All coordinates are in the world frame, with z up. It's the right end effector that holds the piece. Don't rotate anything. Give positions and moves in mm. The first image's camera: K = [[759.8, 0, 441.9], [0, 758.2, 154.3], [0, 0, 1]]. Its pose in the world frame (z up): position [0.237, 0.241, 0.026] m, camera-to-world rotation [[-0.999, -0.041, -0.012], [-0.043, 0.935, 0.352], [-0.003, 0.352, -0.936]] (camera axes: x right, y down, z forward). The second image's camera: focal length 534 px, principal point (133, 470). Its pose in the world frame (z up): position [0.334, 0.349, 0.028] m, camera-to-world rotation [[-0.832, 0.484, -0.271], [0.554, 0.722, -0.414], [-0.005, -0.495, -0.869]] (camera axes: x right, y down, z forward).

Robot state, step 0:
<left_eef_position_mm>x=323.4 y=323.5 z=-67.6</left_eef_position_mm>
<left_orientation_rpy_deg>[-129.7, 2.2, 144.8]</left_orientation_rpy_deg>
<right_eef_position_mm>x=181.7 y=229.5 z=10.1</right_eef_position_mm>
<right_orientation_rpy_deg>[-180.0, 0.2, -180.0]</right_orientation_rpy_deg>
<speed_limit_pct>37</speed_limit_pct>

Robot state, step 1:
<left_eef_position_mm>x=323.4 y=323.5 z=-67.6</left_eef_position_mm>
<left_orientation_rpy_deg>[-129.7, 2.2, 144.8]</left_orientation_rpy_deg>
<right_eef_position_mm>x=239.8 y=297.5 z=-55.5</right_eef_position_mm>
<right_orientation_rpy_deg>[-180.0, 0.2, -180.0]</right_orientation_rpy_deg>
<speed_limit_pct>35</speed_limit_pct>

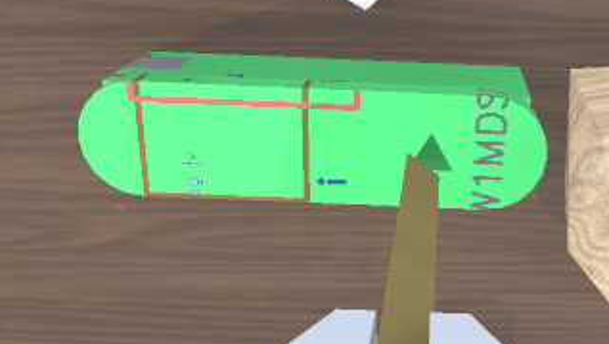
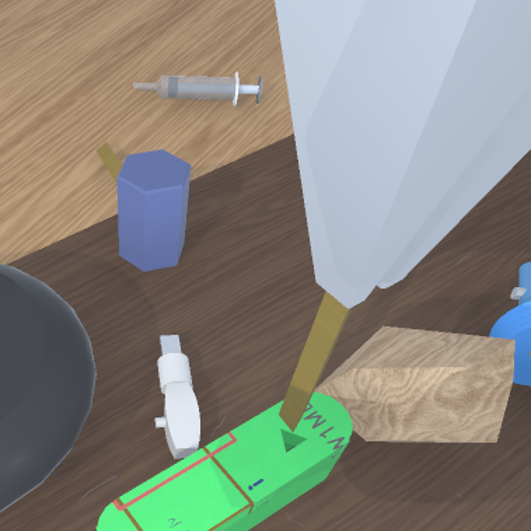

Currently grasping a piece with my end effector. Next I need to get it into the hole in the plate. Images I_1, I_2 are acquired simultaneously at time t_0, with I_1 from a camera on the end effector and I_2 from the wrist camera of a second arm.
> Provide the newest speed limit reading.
35%

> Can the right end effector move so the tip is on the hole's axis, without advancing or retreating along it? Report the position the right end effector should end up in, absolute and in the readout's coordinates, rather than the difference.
x=237.2 y=298.8 z=-55.5
